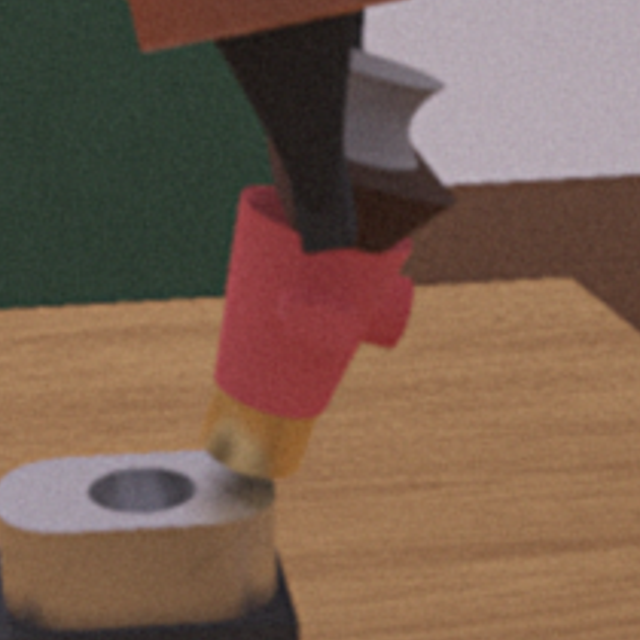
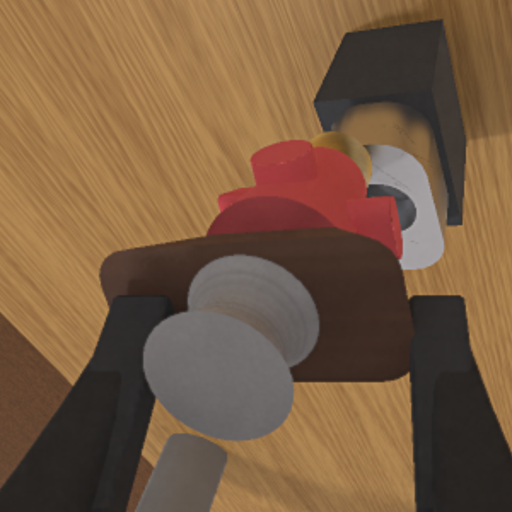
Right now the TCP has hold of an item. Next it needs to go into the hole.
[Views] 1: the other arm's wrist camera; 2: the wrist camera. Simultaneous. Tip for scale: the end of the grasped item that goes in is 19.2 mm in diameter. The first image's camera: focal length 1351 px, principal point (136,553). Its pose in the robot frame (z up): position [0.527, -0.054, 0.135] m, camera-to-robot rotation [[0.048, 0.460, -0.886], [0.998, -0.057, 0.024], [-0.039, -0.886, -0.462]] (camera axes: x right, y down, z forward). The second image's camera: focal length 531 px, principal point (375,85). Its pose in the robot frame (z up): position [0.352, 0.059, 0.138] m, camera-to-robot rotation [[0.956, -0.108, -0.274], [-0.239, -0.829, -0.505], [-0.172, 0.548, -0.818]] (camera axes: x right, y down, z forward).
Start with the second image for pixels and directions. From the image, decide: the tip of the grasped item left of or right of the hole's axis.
left

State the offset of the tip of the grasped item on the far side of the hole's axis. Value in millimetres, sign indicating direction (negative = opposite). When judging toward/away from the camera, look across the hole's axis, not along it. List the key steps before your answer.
The second image: leading end at (336,164), hole at (381,209)
The first image: leading end at (249,453), hole at (142,489)
Let g be the gap along the axis, d the offset away from the second image's camera, and s the offset to the right in the second image
s ≈ -15.1 mm
In the second image it looks -8.6 mm out along the axis: 0.74 g + 0.67 d + 0.04 s = -8.6
In the first image it looks 19.7 mm across the axis (right is positive): -0.91 d - 0.41 s = 19.7
Solving: g = 2.6 mm, d = -14.8 mm
=> -14.8

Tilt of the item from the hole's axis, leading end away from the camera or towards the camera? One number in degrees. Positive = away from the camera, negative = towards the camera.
16
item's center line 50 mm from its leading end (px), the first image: (337,187)
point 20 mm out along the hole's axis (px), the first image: (137,383)
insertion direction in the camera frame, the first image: [0.04, 0.89, 0.46]
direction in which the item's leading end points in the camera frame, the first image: [-0.25, 0.83, 0.49]
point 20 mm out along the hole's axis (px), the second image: (369,268)
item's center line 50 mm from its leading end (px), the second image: (268,287)
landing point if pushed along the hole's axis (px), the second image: (339,157)
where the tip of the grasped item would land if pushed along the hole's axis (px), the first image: (249,467)

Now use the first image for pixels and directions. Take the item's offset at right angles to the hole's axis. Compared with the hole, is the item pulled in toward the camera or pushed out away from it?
Pushed out
